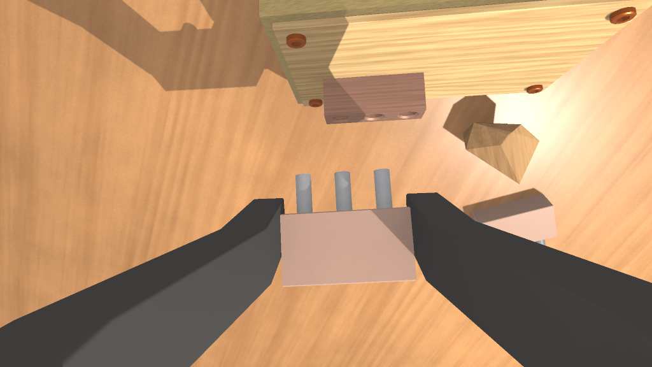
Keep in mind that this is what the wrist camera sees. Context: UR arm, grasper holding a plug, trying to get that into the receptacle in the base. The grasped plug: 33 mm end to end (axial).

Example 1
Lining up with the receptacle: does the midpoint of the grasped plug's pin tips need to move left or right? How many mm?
11 mm right
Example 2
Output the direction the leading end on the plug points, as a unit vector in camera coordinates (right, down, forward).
[-0.05, -0.98, 0.18]
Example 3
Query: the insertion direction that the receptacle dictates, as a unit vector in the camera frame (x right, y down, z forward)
[-0.03, -0.99, 0.14]
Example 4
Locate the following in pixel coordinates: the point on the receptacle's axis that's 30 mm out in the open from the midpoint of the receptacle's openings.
(378, 200)
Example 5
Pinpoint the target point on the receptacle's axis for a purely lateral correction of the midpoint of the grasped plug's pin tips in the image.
(377, 179)
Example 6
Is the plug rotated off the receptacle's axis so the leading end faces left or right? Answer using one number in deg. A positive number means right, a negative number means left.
-1
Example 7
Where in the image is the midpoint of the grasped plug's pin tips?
(342, 172)
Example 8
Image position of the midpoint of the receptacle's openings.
(374, 117)
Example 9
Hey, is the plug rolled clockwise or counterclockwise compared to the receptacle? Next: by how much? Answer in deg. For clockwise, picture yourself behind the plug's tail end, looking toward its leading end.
2 degrees clockwise
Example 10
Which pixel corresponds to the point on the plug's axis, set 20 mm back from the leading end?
(346, 238)
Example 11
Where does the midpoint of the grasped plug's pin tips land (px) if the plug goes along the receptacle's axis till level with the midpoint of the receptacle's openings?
(339, 101)
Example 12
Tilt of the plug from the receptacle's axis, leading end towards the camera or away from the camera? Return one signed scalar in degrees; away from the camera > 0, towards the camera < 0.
+2
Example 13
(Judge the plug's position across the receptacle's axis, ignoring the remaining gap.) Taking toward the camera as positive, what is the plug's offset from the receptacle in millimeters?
19 mm
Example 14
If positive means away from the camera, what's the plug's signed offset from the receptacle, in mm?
-19 mm
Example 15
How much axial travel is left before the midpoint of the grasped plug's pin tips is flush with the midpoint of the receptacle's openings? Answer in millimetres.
23 mm
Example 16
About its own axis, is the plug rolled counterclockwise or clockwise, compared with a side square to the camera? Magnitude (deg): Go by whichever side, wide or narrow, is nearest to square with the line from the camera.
0 degrees
